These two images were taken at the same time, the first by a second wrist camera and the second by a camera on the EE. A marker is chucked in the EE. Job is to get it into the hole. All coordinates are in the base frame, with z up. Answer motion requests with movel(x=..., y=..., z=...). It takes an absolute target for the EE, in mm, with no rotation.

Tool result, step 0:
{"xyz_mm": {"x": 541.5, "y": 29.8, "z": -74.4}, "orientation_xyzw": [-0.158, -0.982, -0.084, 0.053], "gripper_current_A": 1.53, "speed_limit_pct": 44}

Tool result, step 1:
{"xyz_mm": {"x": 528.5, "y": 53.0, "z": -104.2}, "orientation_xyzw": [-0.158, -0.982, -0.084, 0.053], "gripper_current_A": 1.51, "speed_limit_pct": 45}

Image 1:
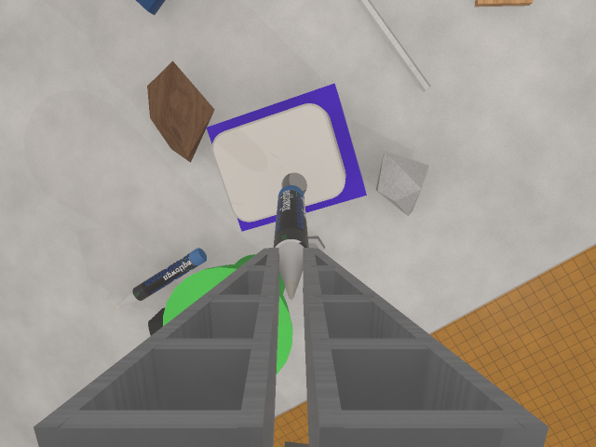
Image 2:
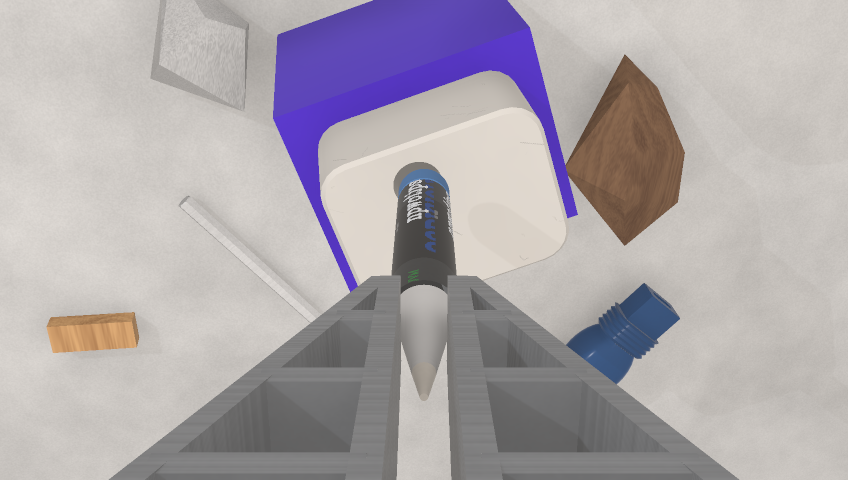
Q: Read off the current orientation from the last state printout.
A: [-0.158, -0.982, -0.084, 0.053]
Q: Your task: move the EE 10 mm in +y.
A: movel(x=528.5, y=63.0, z=-104.2)
